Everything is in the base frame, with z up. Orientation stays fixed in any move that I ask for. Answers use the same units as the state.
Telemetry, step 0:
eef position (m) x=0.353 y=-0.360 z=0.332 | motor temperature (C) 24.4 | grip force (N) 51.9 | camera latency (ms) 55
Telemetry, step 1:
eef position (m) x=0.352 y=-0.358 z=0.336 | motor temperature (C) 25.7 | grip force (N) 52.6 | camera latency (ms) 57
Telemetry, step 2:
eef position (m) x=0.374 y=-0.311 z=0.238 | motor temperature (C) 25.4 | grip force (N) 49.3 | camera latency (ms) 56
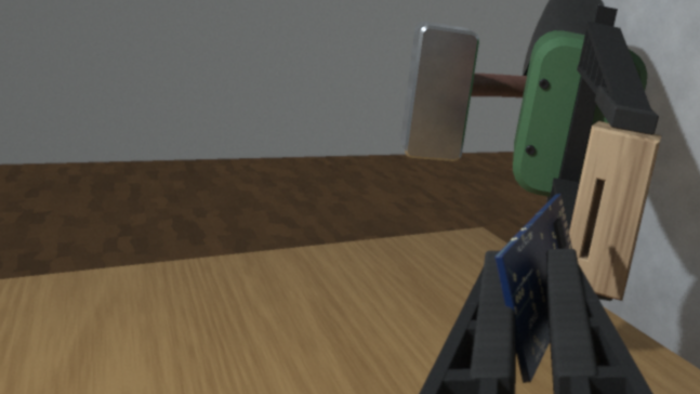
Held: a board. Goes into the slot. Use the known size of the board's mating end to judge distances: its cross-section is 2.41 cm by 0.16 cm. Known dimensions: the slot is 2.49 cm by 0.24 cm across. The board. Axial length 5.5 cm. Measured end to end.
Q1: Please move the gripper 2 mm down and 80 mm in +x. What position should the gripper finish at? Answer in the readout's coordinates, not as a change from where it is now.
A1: x=0.454 y=-0.311 z=0.236
